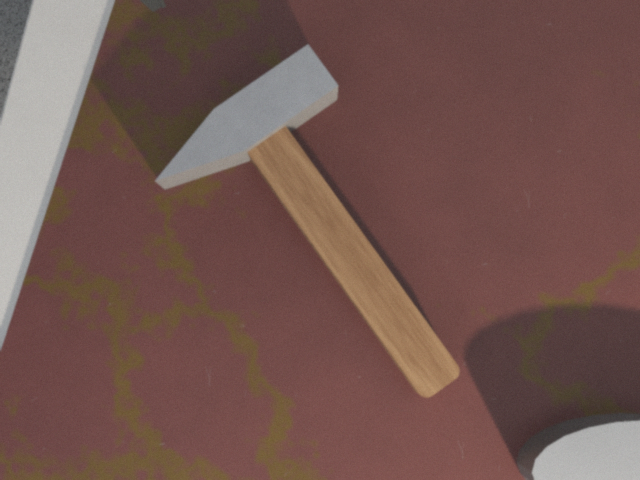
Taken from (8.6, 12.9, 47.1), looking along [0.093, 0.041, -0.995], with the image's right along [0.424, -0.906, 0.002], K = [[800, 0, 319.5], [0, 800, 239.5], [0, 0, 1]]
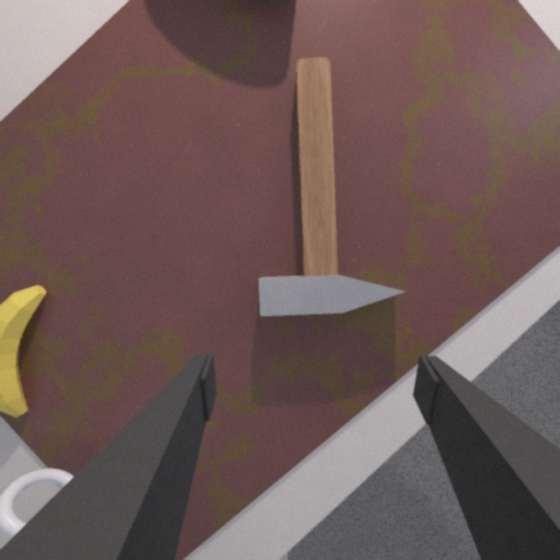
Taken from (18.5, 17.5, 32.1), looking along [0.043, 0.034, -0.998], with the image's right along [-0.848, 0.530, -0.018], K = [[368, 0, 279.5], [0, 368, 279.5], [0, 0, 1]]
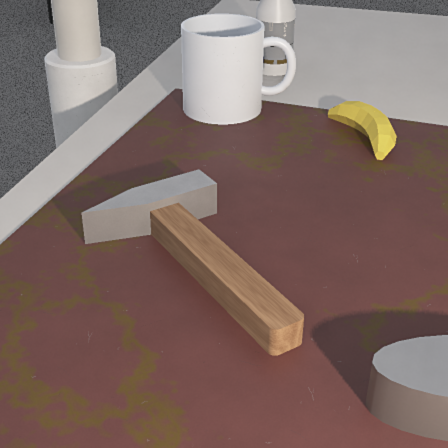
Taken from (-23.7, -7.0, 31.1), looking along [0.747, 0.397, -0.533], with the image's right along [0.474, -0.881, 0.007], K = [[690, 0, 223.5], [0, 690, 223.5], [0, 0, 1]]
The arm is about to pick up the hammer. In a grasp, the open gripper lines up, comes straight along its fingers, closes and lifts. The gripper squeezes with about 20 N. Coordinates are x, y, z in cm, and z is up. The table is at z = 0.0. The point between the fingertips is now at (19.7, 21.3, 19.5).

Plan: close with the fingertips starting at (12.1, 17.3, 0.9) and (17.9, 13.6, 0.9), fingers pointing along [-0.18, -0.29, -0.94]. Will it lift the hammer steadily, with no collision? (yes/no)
no
